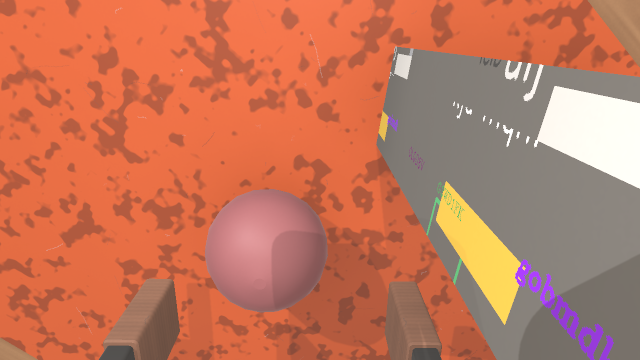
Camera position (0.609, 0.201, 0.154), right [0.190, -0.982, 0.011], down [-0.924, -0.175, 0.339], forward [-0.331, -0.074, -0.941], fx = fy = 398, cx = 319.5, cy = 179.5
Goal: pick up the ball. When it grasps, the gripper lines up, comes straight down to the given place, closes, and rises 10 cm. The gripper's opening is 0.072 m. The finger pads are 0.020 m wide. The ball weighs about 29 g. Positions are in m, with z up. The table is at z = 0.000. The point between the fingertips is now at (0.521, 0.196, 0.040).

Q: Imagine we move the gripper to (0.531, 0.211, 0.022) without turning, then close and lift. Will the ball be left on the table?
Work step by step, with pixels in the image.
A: Open fingertips: (155, 246) and (346, 248)
Their height above the table: 0.022 m
Way in: clear.
The fingers overlap it by 0.023 m from their tips.
Width at the pads: 0.044 m
Once gripped, the pads press on it head-on.
Weight: about 29 g
Center of mass: (267, 248), 0.000 m horizontally from the middle of where it's gripped
The pads can hold that.
Answer: No
